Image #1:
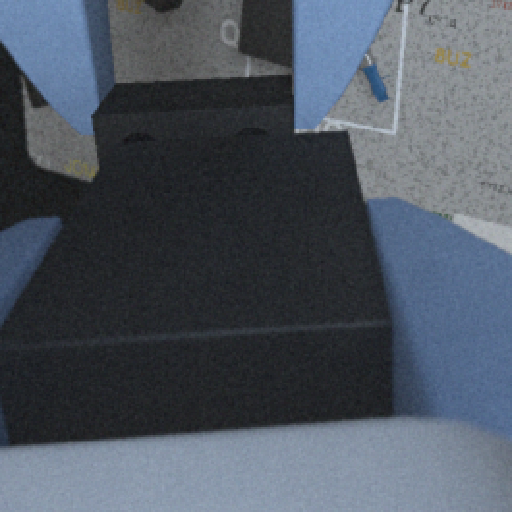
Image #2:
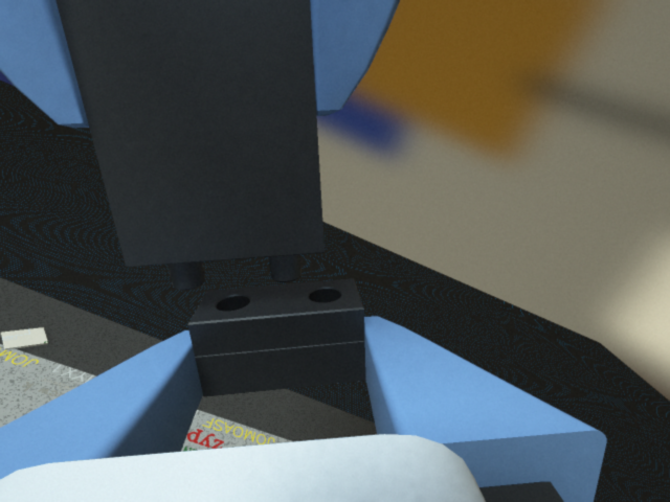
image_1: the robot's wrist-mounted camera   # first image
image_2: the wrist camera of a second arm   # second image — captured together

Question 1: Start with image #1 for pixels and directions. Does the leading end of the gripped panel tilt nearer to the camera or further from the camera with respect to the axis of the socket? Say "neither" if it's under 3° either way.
neither
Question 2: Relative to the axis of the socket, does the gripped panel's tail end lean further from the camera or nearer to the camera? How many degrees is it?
0°
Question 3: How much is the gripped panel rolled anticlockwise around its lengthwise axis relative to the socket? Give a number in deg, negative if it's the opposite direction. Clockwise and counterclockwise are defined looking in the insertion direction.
0
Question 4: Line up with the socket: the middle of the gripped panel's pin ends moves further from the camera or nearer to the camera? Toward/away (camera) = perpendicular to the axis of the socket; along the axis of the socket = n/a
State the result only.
further
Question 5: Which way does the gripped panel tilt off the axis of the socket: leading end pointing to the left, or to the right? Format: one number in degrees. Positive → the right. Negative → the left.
0
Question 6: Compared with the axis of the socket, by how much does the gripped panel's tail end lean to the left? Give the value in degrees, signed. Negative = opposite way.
0
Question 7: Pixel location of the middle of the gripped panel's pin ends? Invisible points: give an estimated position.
[238, 154]
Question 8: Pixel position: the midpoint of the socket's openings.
[196, 150]
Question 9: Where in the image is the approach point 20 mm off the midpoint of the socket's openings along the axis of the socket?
[183, 190]
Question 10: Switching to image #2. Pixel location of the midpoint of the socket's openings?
[279, 298]
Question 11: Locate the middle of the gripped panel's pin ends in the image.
[238, 280]
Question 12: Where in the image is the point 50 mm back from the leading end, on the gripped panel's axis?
[208, 80]
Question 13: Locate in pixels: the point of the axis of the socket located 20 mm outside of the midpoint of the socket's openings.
[271, 231]
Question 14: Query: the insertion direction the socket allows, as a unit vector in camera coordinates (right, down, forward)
[0.05, 0.94, 0.34]
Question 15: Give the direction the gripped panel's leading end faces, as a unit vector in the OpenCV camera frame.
[0.05, 0.94, 0.34]
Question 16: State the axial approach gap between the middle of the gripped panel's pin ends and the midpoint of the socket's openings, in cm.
0.7 cm
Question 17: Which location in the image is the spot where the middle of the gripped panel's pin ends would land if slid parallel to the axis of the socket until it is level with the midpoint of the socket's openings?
[242, 303]
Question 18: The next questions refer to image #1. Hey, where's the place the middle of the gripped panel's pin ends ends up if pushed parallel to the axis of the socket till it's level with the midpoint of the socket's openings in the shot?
[240, 141]
